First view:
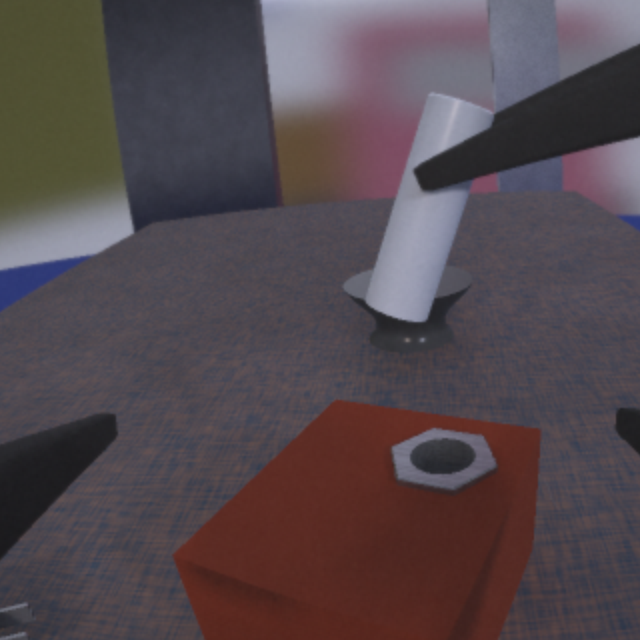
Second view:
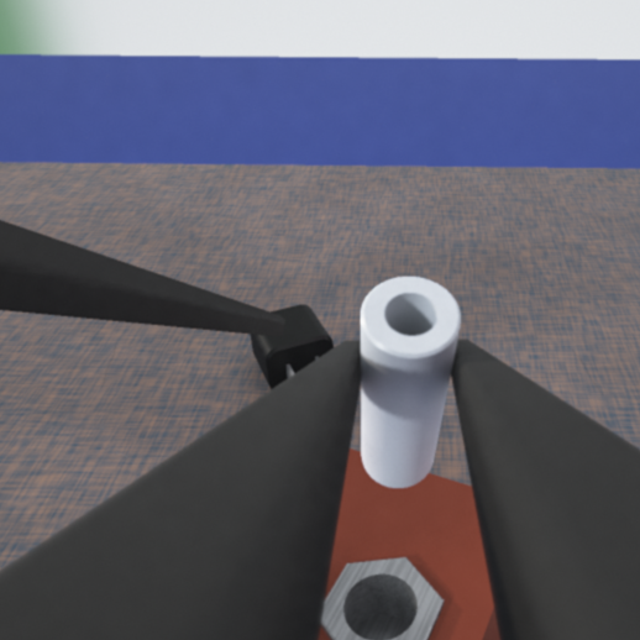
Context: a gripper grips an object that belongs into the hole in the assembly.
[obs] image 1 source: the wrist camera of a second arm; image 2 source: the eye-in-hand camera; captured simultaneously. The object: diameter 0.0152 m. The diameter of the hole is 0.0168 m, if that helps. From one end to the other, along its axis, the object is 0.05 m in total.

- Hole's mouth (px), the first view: (442, 455)
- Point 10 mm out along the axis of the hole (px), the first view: (441, 421)
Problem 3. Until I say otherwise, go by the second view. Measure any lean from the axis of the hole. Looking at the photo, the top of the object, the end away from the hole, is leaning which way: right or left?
right
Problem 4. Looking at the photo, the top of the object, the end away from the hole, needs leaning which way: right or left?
left
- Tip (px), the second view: (398, 453)
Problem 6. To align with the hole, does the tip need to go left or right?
Left
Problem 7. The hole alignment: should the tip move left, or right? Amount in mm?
4.9 mm left
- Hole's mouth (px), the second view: (380, 606)
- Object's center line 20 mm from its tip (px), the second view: (402, 407)
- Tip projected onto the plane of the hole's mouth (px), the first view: (406, 448)
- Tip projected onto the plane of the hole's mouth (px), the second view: (400, 571)
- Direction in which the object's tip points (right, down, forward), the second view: [-0.07, 0.60, 0.80]
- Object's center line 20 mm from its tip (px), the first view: (422, 227)
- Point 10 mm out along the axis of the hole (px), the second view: (379, 578)
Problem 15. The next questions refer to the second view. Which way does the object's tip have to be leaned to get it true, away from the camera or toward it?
Toward
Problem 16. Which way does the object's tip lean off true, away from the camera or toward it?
Away
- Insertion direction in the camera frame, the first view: [0.08, 0.90, 0.43]
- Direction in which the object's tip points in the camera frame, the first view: [-0.29, 0.88, 0.37]
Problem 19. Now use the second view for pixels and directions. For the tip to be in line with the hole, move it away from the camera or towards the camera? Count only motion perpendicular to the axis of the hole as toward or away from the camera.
Towards
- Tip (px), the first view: (396, 308)
